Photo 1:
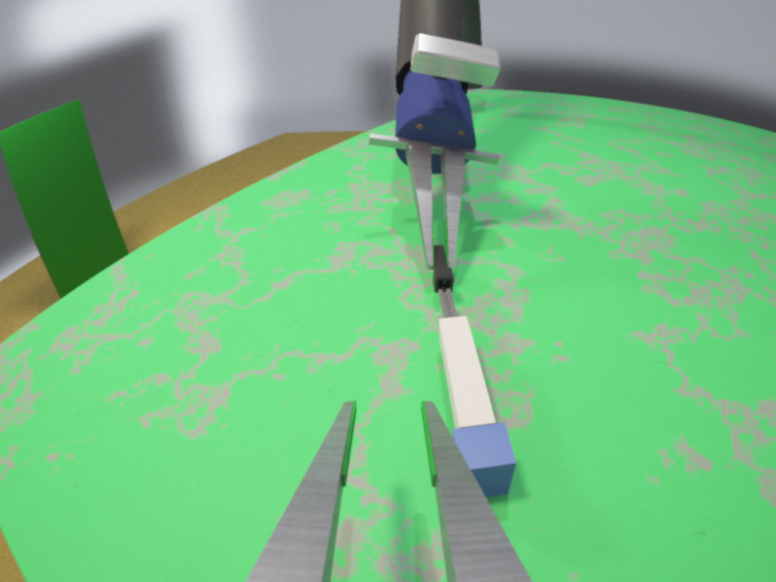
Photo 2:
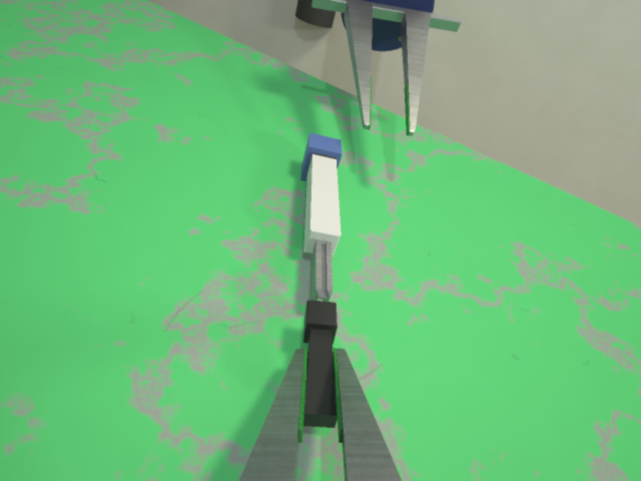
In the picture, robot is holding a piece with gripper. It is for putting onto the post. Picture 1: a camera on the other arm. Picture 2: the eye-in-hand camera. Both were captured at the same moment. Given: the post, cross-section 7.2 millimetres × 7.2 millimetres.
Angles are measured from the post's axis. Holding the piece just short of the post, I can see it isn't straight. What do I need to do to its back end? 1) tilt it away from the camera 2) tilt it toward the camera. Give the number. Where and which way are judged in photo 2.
1
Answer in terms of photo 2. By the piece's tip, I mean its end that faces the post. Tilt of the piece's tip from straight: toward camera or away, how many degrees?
Away, 2°
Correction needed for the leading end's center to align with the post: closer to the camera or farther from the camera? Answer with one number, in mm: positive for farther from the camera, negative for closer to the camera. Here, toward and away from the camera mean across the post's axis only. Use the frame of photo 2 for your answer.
+1
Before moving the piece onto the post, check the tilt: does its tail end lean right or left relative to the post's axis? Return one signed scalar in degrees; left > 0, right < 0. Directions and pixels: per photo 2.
0
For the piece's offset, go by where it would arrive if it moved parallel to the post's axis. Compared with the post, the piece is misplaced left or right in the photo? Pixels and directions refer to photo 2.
Left
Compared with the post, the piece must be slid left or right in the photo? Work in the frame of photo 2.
Right
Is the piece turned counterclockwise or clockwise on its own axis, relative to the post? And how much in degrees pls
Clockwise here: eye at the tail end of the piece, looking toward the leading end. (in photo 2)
6 degrees counterclockwise
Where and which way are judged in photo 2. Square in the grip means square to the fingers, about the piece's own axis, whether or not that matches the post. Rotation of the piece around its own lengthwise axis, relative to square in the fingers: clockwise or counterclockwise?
Clockwise
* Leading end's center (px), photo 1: (444, 285)
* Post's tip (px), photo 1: (444, 292)
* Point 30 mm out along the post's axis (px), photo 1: (437, 267)
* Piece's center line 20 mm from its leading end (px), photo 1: (440, 268)
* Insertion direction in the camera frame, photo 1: [0.03, 0.55, -0.84]
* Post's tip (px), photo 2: (322, 298)
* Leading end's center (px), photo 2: (320, 310)
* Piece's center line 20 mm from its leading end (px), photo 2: (320, 353)
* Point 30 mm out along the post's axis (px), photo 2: (322, 363)
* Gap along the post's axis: 7 mm
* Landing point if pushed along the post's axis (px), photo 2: (320, 297)
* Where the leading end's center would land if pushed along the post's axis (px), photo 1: (445, 291)
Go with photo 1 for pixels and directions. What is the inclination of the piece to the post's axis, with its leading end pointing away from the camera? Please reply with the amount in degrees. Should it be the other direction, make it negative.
+2
